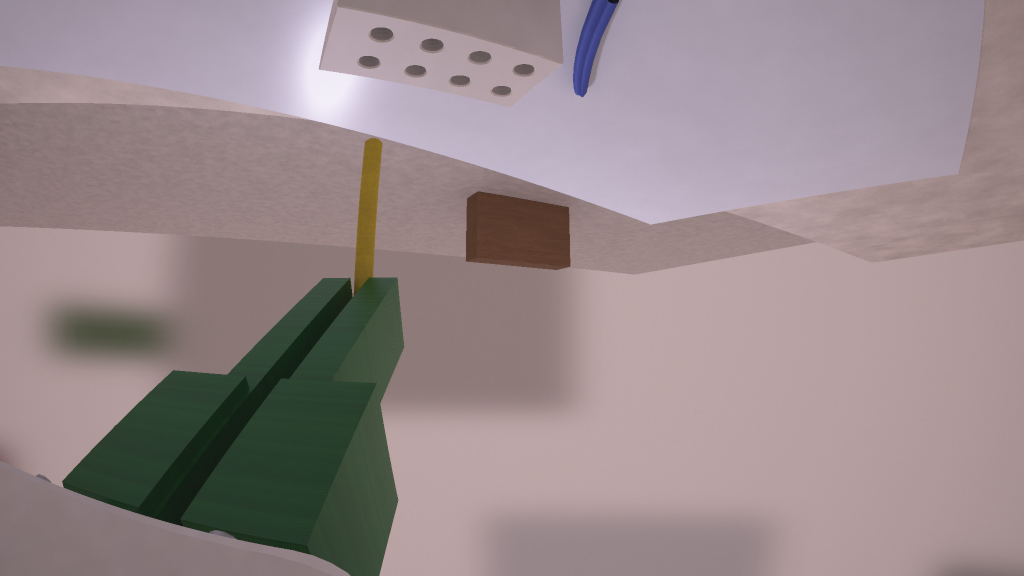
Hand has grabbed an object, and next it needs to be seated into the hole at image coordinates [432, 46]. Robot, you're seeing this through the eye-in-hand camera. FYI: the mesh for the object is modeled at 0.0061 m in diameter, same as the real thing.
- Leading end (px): (374, 140)
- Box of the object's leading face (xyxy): [368, 137, 379, 142]
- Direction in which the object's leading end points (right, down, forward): [0.02, -1.00, 0.05]
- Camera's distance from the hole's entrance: 16.1 cm
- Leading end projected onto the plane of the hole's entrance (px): (381, 72)
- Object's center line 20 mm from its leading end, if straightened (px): (369, 196)
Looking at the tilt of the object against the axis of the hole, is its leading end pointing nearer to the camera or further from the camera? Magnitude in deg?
3.0 degrees nearer
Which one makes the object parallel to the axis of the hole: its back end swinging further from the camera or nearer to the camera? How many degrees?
3.0 degrees nearer
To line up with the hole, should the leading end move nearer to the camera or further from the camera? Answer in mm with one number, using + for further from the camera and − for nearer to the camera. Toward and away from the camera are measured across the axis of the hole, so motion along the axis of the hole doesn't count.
-19
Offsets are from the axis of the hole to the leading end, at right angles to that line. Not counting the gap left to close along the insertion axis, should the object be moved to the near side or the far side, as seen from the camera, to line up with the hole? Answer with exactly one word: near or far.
near
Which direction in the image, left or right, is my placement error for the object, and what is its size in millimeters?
Left, 16 mm
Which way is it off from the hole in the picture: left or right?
Left
